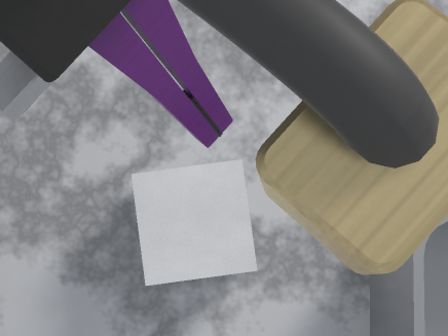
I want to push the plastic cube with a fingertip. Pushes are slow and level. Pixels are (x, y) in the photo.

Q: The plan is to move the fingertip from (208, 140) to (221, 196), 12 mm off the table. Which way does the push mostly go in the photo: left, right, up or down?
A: down

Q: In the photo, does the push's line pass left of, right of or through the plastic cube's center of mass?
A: Right of it

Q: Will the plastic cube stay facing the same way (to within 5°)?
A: No.
